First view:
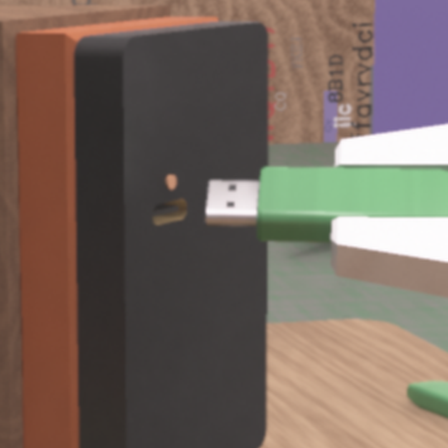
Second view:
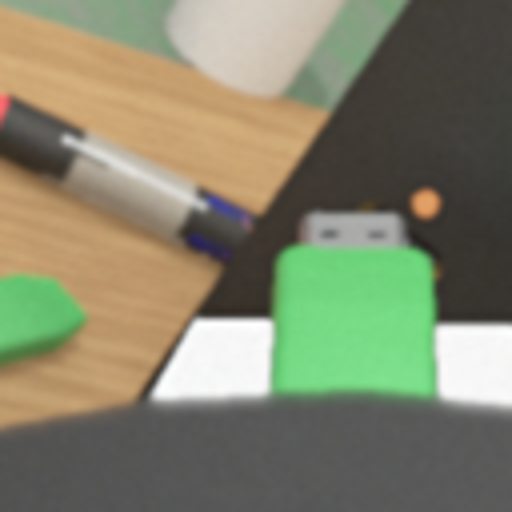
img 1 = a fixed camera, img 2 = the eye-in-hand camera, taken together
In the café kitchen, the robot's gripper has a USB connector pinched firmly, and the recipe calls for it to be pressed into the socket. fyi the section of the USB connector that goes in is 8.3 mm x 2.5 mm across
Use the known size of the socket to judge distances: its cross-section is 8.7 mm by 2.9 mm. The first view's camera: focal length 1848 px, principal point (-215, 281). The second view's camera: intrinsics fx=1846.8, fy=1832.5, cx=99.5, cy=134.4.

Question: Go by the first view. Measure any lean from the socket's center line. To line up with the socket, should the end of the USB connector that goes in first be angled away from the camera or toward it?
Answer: away
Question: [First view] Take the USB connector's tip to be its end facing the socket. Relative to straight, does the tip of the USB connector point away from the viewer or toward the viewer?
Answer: toward
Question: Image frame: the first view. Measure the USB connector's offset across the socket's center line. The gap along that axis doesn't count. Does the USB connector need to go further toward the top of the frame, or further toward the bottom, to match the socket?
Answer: Further toward the bottom
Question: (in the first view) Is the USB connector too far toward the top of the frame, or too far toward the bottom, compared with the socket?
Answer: Too far toward the top
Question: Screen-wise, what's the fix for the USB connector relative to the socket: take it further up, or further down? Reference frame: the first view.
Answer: Take it further down on the screen.
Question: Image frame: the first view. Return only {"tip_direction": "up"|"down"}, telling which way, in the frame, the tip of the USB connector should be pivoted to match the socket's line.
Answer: {"tip_direction": "up"}
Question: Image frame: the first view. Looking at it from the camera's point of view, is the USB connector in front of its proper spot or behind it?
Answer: front
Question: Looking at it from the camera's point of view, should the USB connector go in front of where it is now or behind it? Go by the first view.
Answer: behind
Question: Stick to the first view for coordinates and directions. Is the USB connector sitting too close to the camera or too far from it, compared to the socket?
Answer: Too close
